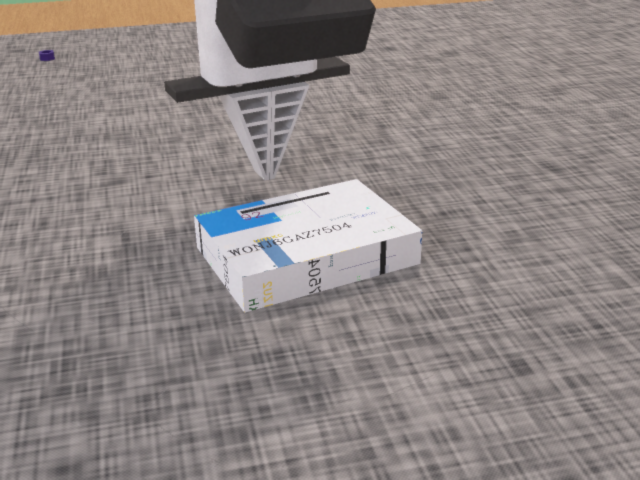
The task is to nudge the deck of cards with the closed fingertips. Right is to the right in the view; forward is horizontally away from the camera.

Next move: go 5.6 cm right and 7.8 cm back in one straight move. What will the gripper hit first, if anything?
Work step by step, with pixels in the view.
Path of the gripper's tip: [264, 174] to [366, 238]
Height above the table: 1.3 cm to 1.3 cm
After 3.4 cm, a finger hits the deck of cards at [310, 189].
Answer: The deck of cards
